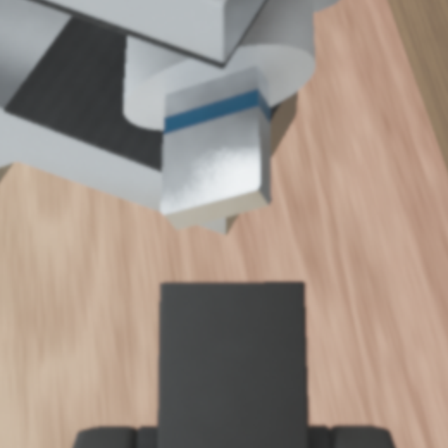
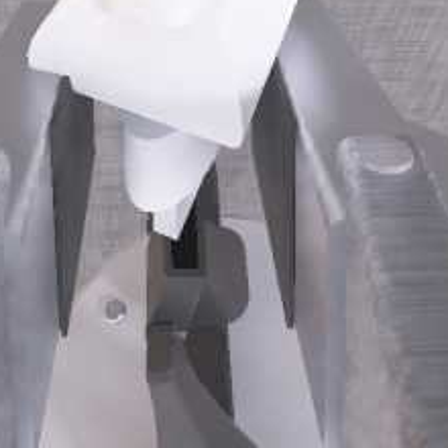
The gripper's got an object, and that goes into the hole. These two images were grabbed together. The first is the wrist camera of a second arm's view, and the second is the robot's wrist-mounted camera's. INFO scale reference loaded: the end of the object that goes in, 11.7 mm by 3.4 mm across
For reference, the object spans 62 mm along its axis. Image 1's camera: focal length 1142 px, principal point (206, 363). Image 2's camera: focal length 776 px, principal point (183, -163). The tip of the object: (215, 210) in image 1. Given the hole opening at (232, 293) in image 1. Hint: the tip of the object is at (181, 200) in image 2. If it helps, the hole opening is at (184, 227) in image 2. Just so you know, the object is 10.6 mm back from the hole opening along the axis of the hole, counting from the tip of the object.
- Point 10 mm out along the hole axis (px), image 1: (231, 206)
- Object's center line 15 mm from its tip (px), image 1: (216, 102)
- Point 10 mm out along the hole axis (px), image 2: (194, 192)
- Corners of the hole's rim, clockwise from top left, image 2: (170, 189), (195, 190), (198, 269), (171, 268)
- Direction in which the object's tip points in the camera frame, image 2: [0.01, 0.82, 0.58]
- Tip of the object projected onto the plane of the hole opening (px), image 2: (170, 238)
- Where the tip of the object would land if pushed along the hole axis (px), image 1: (216, 301)
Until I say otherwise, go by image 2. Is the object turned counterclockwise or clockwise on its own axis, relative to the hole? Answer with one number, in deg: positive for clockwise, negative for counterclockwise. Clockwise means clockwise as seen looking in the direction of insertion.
+24
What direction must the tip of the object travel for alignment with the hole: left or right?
Right
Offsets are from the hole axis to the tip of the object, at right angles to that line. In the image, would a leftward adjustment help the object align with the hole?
No
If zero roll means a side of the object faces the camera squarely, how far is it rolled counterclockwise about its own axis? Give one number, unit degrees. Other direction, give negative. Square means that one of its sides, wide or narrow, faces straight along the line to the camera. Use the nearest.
-23
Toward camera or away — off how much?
2.3 mm toward the camera.
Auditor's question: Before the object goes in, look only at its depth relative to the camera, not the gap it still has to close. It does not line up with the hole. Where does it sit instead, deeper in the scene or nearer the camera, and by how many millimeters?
Nearer the camera, 2.3 mm
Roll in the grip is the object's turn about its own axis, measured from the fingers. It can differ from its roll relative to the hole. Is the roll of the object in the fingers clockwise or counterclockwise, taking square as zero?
Clockwise
